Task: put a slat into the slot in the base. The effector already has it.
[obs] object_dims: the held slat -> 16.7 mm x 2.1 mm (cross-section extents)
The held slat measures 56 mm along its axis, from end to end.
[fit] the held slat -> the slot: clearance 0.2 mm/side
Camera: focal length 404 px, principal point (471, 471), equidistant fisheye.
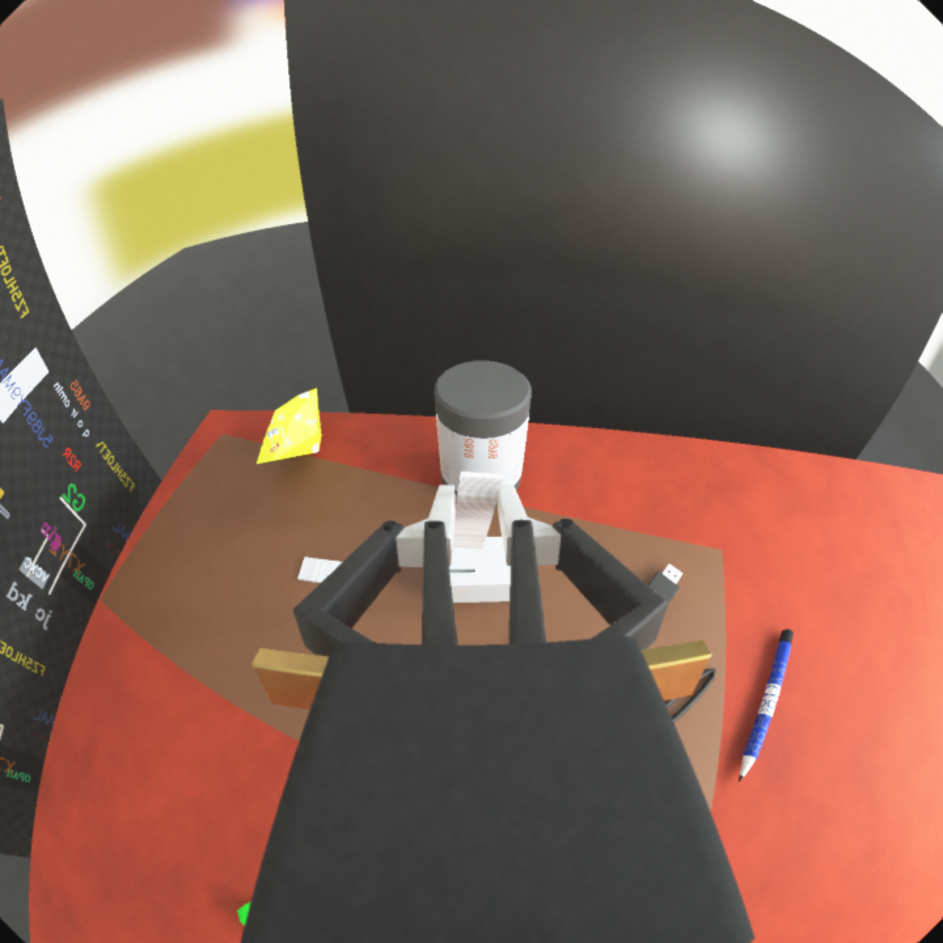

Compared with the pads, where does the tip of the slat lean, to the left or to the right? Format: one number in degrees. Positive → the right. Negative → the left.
-7

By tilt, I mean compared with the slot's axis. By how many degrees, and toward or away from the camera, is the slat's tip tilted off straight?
2 degrees, away from the camera.

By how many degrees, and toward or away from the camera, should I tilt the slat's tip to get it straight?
2 degrees, toward the camera.

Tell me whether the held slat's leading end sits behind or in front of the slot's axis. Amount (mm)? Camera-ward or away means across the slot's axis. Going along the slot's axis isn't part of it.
3.6 mm in front

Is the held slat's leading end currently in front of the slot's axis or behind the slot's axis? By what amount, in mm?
3.6 mm in front

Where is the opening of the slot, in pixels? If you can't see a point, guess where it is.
(460, 571)

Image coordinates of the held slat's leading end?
(465, 546)

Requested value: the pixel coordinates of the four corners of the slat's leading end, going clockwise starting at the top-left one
(449, 543), (482, 545), (482, 549), (449, 547)

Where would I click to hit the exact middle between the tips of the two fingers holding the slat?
(476, 497)

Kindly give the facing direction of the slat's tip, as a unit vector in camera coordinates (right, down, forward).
[-0.12, 0.64, 0.76]

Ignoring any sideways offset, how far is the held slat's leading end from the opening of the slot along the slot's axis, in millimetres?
33.1 mm

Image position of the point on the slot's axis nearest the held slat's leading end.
(458, 540)

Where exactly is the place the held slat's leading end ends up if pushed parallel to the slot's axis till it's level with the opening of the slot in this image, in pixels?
(466, 576)
